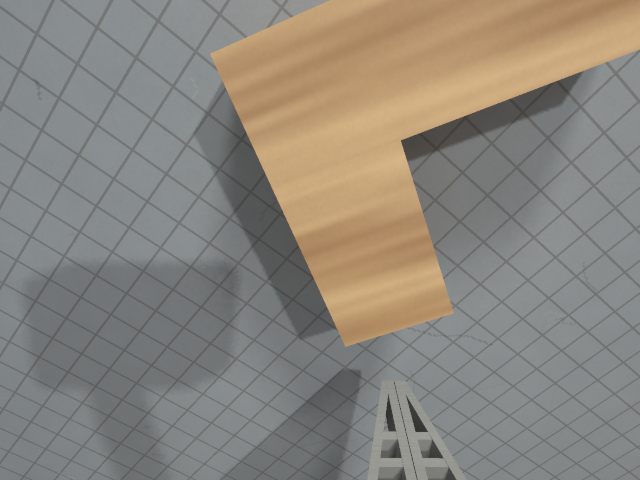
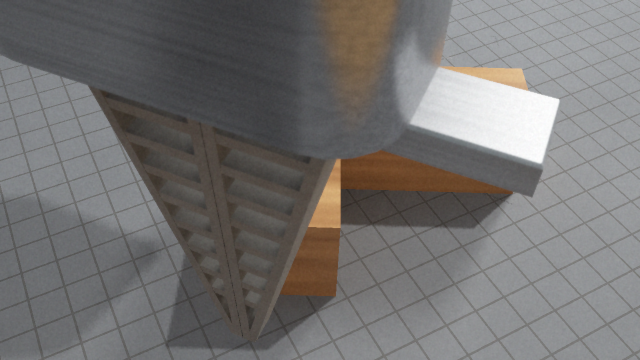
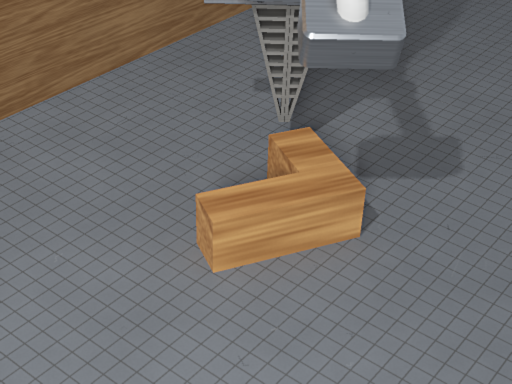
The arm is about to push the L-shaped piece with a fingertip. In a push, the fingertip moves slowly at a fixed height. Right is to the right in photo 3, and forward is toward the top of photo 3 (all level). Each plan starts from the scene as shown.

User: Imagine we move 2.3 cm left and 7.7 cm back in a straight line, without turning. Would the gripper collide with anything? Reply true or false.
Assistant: true

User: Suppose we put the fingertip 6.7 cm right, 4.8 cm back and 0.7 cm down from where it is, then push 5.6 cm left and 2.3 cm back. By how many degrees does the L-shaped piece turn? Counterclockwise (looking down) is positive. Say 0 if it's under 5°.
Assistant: 0

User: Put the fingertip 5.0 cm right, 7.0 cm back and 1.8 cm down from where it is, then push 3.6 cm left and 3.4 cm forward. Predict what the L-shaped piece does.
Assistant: It slides, and turns counterclockwise by about 15° (seen from above).
